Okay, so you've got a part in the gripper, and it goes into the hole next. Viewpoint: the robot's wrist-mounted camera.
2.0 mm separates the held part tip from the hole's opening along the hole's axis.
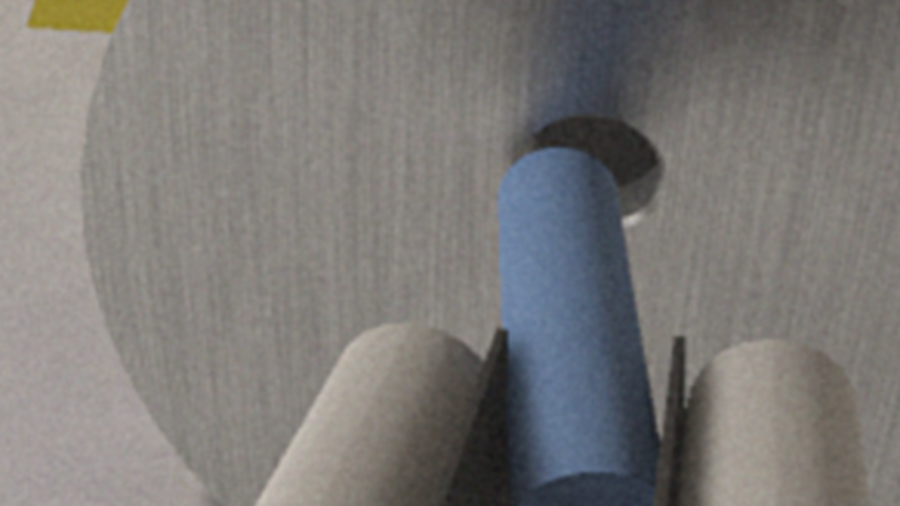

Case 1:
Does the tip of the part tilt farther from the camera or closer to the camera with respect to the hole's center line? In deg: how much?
6° farther
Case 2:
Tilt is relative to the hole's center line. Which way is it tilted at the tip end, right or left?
left
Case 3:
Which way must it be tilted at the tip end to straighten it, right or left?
right
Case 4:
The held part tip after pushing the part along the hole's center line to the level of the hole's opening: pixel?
(561, 184)
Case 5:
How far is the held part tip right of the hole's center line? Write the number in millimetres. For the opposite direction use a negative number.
-2.5
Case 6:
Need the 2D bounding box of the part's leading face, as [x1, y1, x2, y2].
[498, 148, 617, 247]
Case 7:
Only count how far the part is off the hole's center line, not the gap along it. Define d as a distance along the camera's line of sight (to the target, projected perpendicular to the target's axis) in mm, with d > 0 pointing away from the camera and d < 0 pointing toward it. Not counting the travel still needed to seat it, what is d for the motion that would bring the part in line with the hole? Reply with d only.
-1.7
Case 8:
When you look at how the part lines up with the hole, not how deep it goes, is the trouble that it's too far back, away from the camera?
Yes
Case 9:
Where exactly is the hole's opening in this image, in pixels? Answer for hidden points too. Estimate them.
(593, 174)
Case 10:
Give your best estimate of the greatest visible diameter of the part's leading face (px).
120
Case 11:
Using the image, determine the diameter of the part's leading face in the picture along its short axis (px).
99
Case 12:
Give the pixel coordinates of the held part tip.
(558, 199)
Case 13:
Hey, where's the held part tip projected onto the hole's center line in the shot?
(591, 188)
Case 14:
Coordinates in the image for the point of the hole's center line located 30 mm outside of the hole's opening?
(550, 435)
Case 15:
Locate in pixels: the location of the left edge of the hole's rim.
(528, 161)
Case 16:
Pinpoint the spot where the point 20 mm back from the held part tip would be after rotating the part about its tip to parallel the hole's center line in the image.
(525, 365)
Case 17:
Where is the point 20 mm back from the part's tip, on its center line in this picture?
(573, 348)
